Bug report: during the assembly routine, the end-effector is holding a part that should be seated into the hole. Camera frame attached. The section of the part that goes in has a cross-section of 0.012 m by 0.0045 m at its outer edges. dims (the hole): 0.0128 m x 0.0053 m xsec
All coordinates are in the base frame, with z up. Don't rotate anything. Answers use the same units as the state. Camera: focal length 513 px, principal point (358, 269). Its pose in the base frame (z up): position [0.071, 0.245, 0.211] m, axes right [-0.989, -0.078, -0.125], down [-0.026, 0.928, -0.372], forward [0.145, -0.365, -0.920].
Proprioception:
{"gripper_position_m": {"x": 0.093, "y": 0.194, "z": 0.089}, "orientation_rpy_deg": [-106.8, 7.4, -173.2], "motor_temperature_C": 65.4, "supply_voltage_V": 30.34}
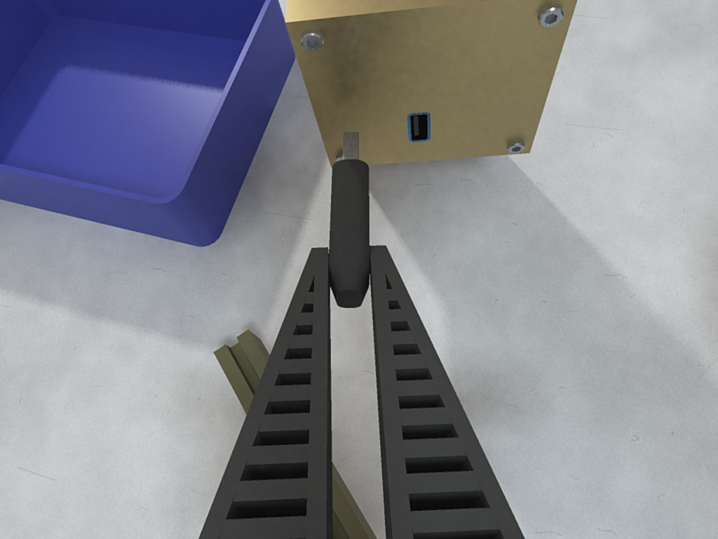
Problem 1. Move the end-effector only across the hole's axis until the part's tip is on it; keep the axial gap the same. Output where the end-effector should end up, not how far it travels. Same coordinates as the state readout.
{"x": 0.073, "y": 0.192, "z": 0.081}
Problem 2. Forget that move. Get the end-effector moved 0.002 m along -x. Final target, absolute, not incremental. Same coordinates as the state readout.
{"x": 0.091, "y": 0.194, "z": 0.089}
